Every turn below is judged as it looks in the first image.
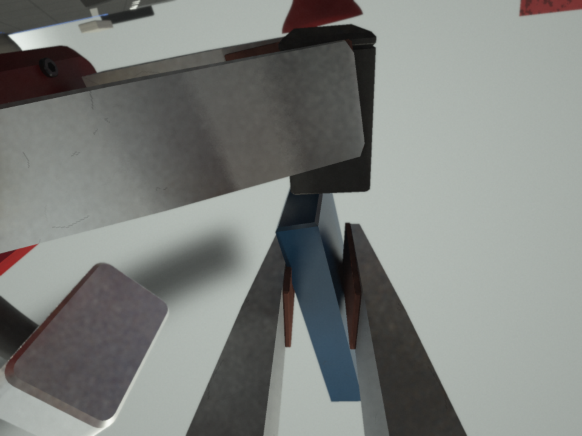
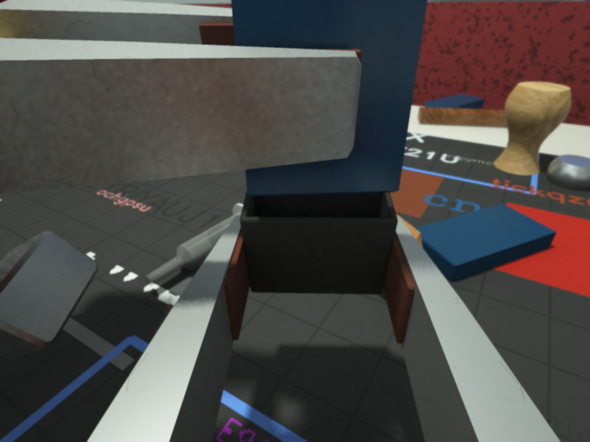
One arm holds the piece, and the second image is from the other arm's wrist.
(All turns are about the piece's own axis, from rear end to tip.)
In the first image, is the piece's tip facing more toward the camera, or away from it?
Toward
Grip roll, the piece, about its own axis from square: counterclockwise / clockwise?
Clockwise
